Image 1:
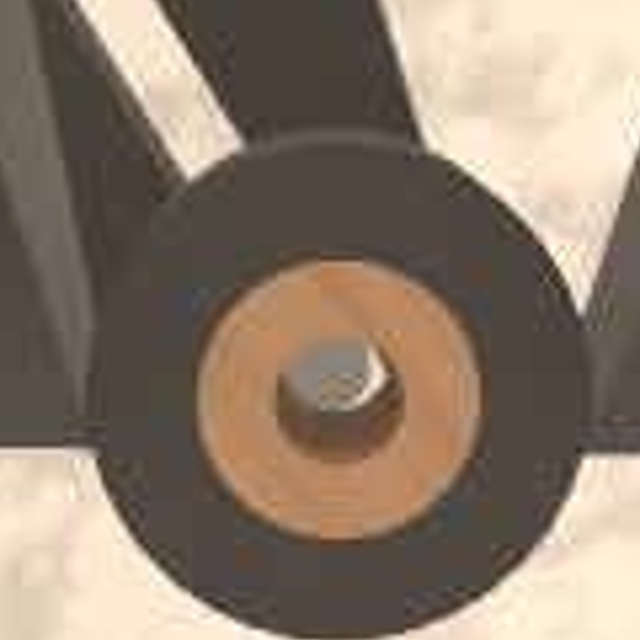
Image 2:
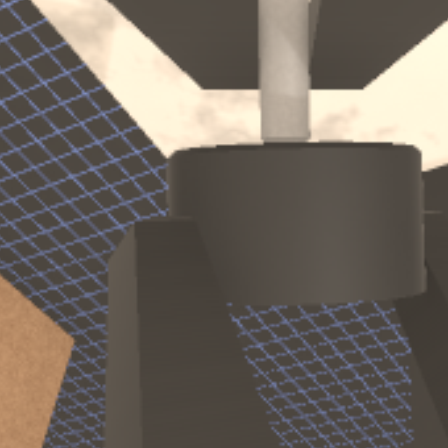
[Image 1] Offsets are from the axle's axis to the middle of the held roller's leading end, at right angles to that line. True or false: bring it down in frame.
True
